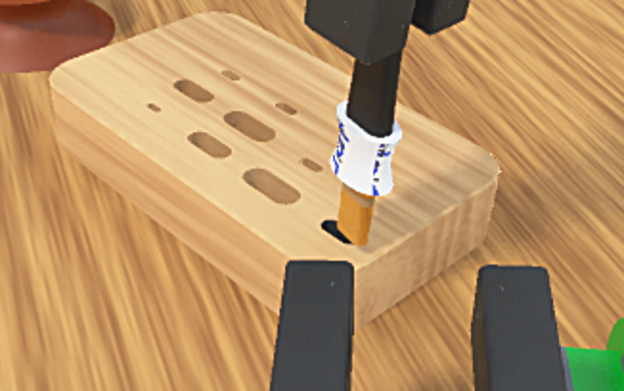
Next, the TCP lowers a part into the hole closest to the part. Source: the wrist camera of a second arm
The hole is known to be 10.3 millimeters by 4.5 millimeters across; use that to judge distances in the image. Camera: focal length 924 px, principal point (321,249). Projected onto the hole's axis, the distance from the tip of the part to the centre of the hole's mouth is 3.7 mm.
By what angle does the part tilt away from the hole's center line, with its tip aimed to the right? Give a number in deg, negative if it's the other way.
-2
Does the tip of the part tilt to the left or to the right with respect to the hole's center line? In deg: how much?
Left, 2 degrees
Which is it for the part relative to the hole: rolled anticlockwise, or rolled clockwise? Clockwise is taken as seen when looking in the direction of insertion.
Clockwise
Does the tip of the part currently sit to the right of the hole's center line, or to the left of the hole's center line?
Right
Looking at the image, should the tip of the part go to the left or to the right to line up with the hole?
Left
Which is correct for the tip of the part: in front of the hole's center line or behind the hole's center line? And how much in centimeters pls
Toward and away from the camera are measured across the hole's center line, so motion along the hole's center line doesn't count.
In front, 0.50 cm
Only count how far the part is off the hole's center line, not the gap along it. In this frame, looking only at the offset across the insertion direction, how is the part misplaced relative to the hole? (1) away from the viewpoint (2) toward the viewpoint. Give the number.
2
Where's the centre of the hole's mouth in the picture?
(339,231)
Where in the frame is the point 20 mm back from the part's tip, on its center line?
(362,162)
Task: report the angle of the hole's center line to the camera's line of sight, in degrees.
51 degrees
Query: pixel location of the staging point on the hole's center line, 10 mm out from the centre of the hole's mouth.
(342,197)
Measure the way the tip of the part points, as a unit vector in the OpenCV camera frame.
[-0.09, 0.75, 0.66]
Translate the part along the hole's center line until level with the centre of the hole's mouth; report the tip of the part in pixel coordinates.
(351,246)
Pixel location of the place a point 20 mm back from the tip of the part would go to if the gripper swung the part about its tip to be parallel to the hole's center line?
(359,161)
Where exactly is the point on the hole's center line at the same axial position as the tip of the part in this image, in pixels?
(340,219)
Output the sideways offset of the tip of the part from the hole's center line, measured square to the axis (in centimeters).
0.58 cm
